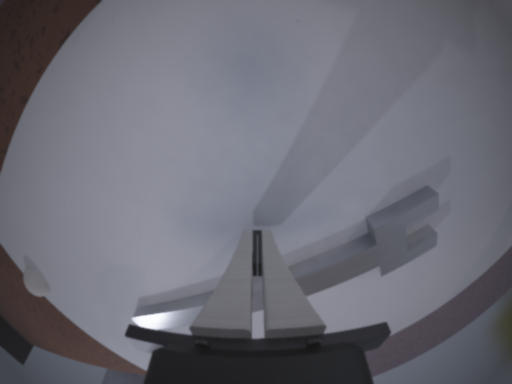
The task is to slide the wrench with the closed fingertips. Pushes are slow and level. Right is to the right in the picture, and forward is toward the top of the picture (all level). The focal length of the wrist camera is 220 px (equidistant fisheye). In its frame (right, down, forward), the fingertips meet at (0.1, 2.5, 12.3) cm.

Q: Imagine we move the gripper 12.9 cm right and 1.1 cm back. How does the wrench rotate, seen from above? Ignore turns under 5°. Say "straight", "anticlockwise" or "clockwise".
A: clockwise

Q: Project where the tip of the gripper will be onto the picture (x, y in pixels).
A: (427, 238)

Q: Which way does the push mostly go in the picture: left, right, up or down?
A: right

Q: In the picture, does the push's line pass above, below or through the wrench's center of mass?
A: Above it
